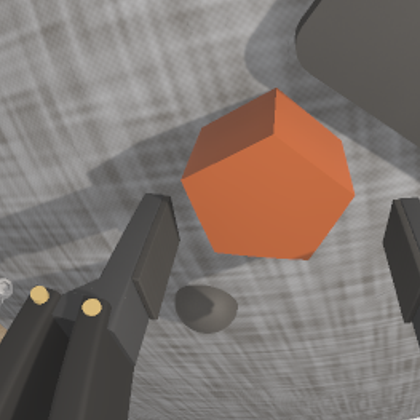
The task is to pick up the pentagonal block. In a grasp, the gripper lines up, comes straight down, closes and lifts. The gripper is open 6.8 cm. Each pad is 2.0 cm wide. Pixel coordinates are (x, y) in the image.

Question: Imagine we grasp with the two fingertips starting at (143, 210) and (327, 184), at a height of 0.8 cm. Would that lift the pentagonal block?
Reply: No
